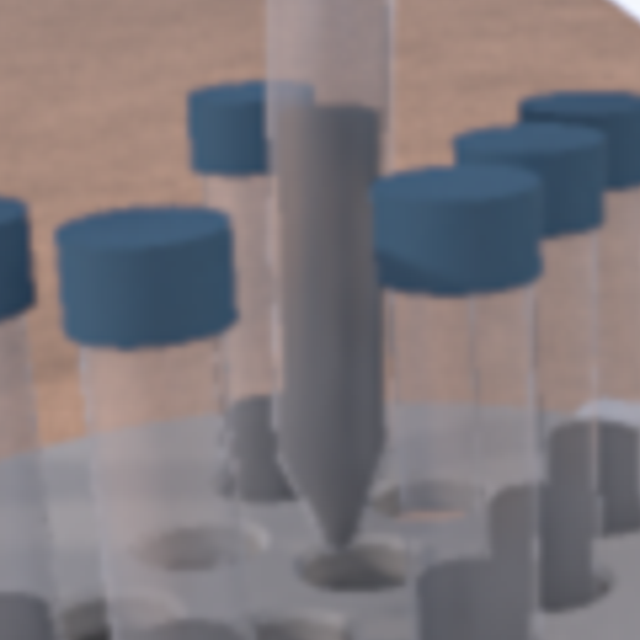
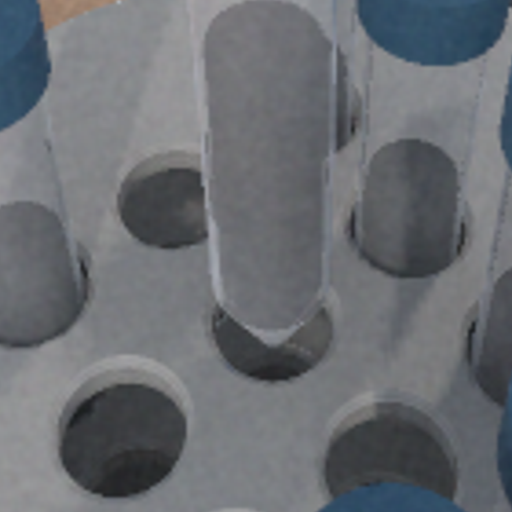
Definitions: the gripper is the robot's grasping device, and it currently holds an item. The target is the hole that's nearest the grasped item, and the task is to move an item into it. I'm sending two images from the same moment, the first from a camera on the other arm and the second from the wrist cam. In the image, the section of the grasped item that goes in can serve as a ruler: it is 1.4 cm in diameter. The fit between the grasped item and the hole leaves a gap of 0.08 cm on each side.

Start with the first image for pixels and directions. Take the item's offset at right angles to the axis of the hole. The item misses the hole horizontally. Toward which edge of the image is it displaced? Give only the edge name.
left
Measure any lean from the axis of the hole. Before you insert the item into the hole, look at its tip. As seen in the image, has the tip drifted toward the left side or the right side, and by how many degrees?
The left side, 2 degrees
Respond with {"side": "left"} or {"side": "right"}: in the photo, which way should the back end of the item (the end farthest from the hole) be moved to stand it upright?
{"side": "left"}
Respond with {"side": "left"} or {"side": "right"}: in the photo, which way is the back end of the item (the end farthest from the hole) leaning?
{"side": "right"}
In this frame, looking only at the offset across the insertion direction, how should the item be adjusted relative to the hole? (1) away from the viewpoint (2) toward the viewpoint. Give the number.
1
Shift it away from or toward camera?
Away
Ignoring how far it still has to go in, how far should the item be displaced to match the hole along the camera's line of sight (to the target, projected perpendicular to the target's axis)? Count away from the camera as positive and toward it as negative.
+1.6 mm
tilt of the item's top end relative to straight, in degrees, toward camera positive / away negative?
-2°
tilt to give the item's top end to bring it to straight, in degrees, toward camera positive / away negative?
+2°
